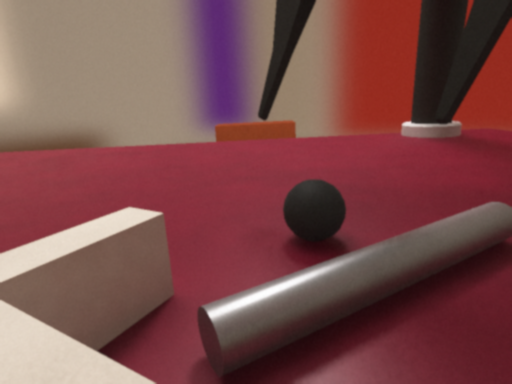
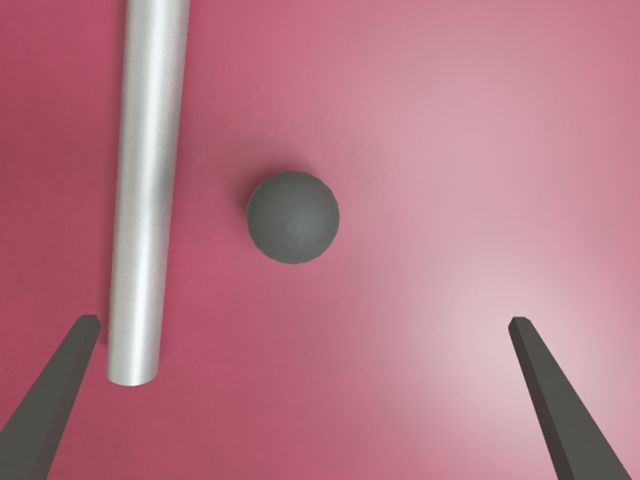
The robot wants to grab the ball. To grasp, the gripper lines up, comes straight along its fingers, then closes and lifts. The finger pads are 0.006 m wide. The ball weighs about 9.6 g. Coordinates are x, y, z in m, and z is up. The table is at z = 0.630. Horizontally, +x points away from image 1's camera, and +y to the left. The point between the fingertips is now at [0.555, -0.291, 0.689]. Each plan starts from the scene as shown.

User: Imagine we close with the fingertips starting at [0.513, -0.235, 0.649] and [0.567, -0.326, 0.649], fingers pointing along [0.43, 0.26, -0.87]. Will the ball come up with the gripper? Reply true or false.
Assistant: true

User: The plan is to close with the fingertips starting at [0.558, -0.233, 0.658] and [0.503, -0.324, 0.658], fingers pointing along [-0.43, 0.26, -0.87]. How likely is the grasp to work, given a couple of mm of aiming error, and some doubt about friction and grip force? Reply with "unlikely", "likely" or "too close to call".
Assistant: unlikely

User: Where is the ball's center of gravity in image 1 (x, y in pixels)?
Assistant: [314, 210]

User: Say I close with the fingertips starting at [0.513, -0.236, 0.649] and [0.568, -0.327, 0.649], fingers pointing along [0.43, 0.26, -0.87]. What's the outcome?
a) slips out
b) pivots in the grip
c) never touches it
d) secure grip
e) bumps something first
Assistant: d

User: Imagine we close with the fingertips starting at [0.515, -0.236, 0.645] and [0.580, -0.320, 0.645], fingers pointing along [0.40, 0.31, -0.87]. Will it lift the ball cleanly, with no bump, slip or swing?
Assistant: Yes.

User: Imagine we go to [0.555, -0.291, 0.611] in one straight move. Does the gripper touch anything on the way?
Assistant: Yes
